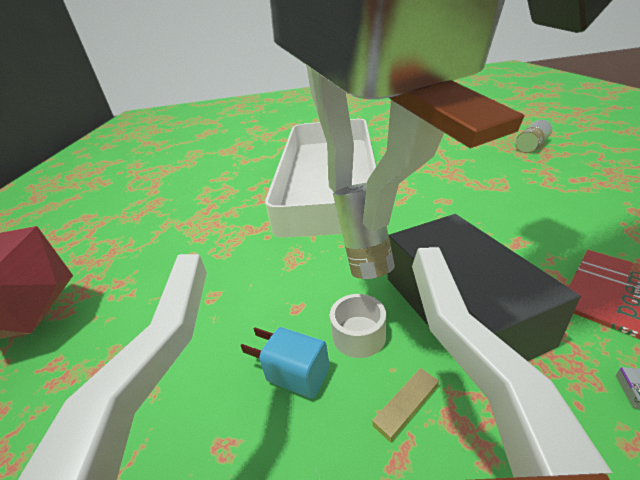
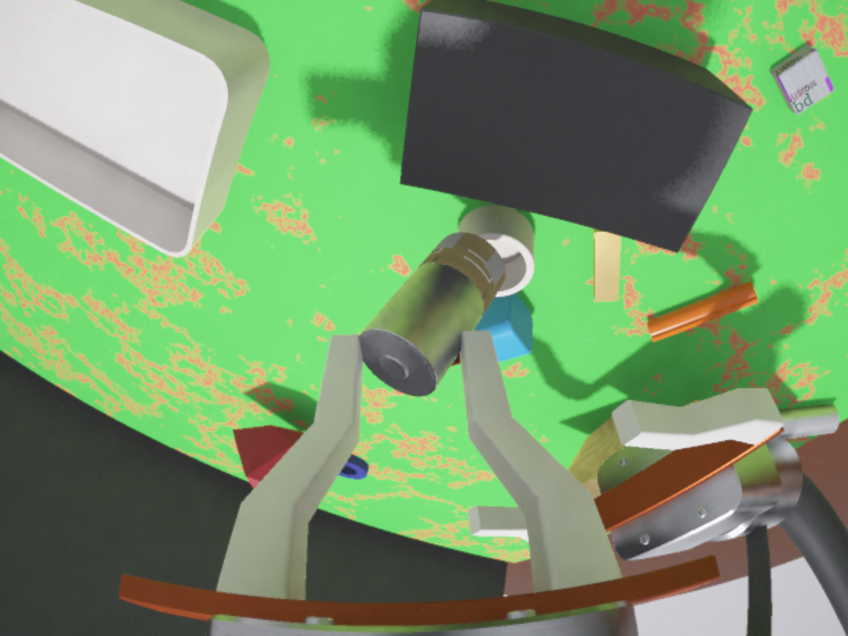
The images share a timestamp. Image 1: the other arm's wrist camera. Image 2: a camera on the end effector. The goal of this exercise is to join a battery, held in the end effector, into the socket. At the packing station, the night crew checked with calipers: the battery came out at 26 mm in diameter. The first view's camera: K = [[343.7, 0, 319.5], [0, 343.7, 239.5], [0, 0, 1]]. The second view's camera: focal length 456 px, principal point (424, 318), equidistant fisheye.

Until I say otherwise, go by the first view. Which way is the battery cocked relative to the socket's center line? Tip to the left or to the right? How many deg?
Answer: right, 9.1°
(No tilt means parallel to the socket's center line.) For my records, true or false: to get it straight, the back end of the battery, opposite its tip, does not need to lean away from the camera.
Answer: True
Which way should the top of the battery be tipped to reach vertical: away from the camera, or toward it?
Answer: toward
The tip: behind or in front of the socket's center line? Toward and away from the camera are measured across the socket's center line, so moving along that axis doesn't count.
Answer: behind
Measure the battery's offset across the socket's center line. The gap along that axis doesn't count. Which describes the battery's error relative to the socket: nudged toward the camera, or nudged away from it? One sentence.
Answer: It's nudged away from the camera.
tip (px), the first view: (372, 269)
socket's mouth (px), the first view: (357, 313)
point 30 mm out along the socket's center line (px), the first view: (355, 274)
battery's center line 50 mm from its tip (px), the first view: (355, 187)
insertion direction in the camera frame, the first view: [0.11, 0.82, 0.56]
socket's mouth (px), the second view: (492, 267)
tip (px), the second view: (470, 264)
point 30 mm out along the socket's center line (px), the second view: (486, 321)
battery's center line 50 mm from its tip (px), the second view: (395, 365)
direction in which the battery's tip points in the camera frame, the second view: [0.48, -0.63, 0.61]
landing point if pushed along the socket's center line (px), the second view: (476, 230)
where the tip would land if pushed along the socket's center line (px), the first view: (373, 293)
